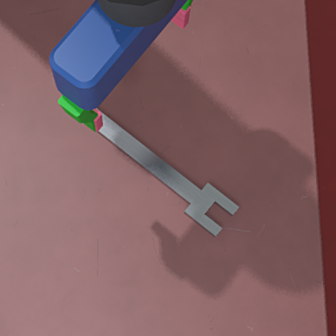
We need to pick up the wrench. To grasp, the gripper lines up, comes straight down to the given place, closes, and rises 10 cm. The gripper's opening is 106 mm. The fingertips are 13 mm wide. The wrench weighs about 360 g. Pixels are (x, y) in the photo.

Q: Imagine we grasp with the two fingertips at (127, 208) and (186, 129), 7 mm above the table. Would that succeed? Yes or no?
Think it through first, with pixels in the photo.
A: Way in: clear.
The fingers overlap it by 4 mm from their tips.
Width at the pads: 18 mm
Once gripped, the pads press on it head-on.
Weight: about 360 g
Center of mass: (153, 165), 6 mm horizontally from the middle of where it's gripped
The pads can hold that.
Answer: Yes
